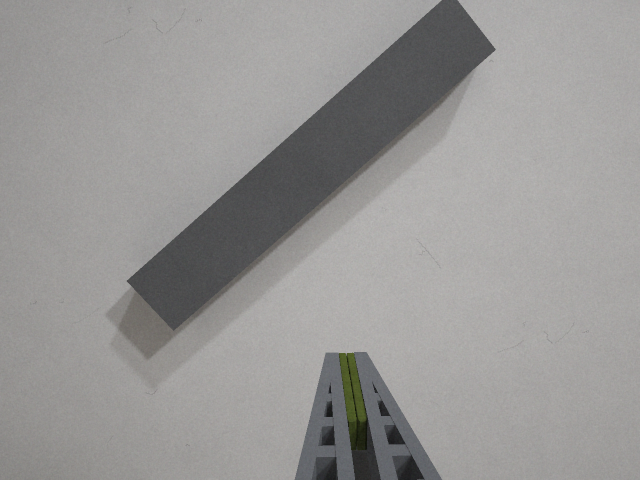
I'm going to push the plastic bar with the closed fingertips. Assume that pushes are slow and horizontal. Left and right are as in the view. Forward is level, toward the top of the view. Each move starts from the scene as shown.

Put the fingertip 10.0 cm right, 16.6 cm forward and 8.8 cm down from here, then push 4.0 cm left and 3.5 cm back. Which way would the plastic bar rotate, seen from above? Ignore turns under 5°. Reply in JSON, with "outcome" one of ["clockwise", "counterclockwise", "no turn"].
{"outcome": "no turn"}

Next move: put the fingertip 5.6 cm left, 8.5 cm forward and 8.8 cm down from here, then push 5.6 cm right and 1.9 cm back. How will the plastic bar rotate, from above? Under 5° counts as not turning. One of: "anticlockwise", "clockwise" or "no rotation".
no rotation

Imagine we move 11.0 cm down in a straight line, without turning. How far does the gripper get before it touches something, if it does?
About 10.3 cm

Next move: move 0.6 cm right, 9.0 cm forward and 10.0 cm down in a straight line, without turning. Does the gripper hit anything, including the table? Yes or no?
Yes

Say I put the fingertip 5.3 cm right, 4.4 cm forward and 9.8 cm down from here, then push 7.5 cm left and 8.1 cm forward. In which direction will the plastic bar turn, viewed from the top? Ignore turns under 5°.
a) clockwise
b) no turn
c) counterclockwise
c

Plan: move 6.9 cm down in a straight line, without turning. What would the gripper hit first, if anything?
Nothing
